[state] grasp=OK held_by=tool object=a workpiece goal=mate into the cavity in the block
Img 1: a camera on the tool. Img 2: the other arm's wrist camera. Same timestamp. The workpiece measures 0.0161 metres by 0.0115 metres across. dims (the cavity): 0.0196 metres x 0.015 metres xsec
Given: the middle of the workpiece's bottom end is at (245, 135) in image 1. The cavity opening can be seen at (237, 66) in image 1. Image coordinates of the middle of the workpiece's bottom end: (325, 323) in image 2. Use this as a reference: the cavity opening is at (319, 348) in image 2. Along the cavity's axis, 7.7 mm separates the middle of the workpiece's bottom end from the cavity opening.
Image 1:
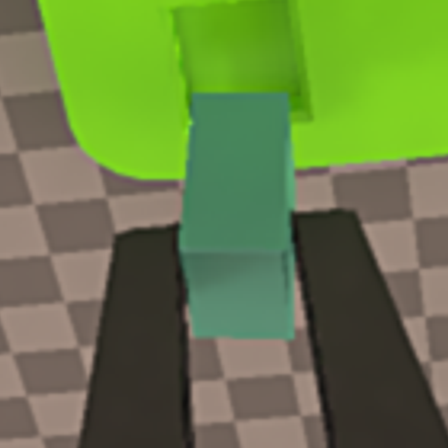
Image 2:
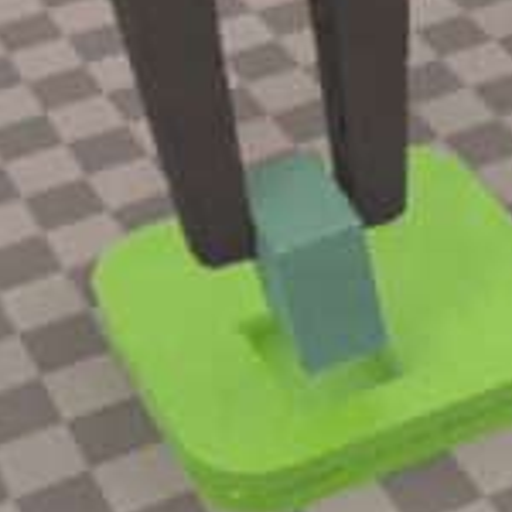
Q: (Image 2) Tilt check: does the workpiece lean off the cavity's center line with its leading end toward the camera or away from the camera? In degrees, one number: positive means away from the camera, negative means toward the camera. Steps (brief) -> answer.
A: Leading end at (325, 323)
20 mm back along its center line: (297, 211)
If it were straight, that would be at (306, 201)
The difference has a component of 7.9 px toward the camera
At about 4.82 px/mm, that's 7.9 / 4.82 = 1.6 mm
Its tail end leans asin(1.6 / 20) = 5° that way, so its leading end points away from the camera
=> 5
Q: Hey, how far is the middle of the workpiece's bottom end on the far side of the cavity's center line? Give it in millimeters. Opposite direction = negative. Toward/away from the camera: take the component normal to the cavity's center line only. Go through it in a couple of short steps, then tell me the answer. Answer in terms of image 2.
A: Image 2: leading end at (325, 323), cavity at (319, 348)
Image 1: leading end at (245, 135), cavity at (237, 66)
Let g be the gap along the axis, d the offset away from image 2's camera, and s the offset to the right in image 2
s ≈ 1.3 mm
In image 2 it looks 3.2 mm out along the axis: 0.76 g + 0.65 d = 3.2
In image 1 it looks 8.3 mm out along the axis: 0.69 g - 0.71 d + 0.16 s = 8.3
Solving: g = 7.6 mm, d = -4.0 mm
=> -4.0
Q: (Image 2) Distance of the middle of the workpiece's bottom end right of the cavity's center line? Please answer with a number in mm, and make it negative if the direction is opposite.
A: 1.3
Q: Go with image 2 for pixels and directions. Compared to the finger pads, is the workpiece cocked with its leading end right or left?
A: Right
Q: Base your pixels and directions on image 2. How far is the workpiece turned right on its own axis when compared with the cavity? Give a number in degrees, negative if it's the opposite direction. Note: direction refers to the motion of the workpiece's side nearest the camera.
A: -3
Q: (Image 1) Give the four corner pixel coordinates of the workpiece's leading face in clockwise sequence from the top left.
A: (192, 90), (287, 90), (295, 178), (204, 177)
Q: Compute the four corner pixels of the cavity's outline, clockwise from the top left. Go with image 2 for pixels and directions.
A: (242, 326), (341, 290), (399, 371), (297, 410)
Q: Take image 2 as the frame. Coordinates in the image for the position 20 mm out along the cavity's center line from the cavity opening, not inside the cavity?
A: (300, 232)
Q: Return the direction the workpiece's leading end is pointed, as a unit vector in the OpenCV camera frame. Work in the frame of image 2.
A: [0.09, 0.64, 0.76]
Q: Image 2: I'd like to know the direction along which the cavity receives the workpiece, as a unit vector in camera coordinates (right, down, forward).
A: [0.04, 0.71, 0.70]
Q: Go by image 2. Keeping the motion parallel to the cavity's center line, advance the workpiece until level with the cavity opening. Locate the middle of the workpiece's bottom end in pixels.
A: (332, 366)
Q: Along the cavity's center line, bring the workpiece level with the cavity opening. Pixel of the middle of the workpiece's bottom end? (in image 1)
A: (242, 90)
